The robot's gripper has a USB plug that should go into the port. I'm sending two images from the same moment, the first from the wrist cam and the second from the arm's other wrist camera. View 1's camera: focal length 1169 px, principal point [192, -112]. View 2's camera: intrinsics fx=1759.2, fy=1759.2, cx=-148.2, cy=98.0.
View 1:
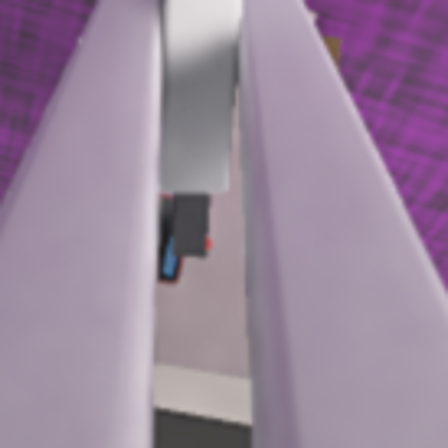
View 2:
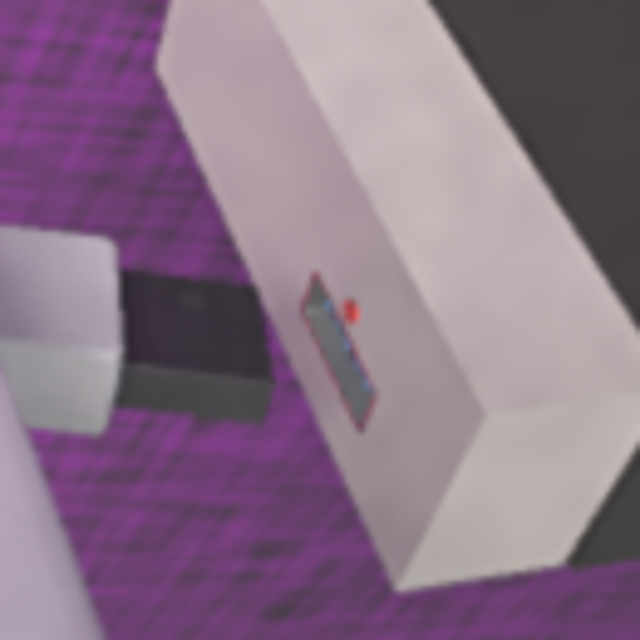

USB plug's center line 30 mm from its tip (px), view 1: [199, 37]
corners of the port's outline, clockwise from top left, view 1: [160, 196], [193, 201], [175, 282], [141, 276]
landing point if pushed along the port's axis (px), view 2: [357, 340]
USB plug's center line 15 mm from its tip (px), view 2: [71, 330]
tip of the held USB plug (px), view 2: [261, 353]
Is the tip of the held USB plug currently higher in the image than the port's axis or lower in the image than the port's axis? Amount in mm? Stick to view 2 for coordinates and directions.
higher, 0.6 mm
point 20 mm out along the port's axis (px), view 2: [104, 382]
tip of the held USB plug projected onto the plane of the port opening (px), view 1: [191, 254]
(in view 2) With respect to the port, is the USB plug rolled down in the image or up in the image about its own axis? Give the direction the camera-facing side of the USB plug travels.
up
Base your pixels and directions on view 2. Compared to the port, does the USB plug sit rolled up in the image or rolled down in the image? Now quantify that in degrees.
up, 11 degrees
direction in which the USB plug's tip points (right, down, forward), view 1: [-0.04, 0.88, 0.48]
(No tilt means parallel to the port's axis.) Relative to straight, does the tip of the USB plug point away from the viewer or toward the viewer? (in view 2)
toward
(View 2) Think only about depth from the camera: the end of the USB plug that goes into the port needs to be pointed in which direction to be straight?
Away from the camera
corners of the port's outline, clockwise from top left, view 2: [316, 274], [374, 394], [359, 428], [303, 310]
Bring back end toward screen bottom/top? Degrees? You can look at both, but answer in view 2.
Toward screen bottom, 15°
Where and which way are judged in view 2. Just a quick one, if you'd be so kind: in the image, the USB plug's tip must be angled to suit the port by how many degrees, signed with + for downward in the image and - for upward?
-15°
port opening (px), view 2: [337, 350]
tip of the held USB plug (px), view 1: [189, 224]
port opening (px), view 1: [168, 238]
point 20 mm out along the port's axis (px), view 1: [159, 158]
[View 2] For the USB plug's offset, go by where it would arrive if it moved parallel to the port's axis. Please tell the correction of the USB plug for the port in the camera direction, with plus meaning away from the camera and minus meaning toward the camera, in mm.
+4.1 mm
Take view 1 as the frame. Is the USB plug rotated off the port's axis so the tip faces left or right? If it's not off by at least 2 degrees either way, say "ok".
left
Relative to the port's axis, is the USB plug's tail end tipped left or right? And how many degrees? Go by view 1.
right, 6 degrees
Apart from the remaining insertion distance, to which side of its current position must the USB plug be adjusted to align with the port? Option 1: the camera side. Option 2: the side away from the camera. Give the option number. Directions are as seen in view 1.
2
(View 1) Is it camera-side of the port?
Yes.
